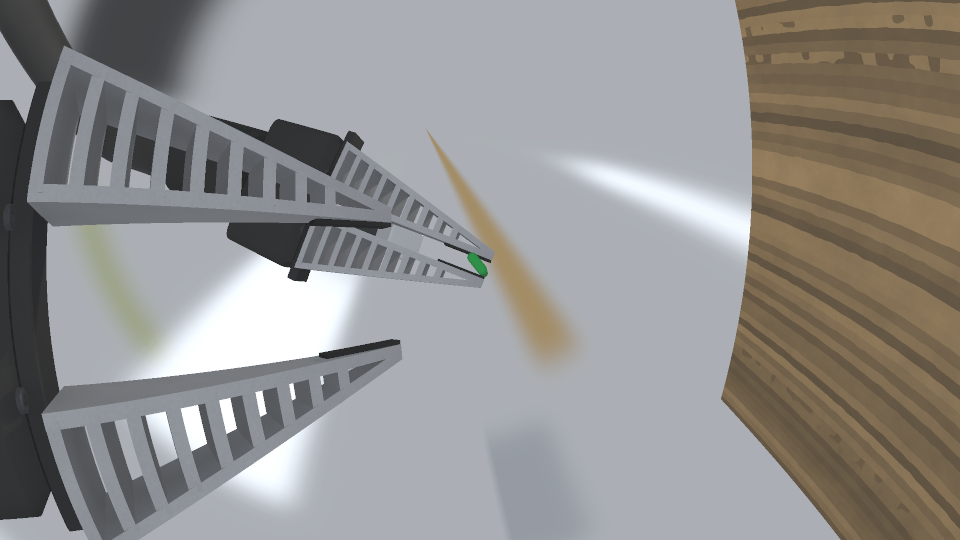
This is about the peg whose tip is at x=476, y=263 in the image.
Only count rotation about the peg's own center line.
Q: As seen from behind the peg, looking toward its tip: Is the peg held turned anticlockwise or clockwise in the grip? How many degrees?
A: anticlockwise, 29.8 degrees
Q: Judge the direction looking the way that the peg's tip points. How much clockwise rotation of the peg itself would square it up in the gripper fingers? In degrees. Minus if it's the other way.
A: 29.8
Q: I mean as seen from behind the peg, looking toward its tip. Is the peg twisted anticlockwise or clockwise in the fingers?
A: anticlockwise
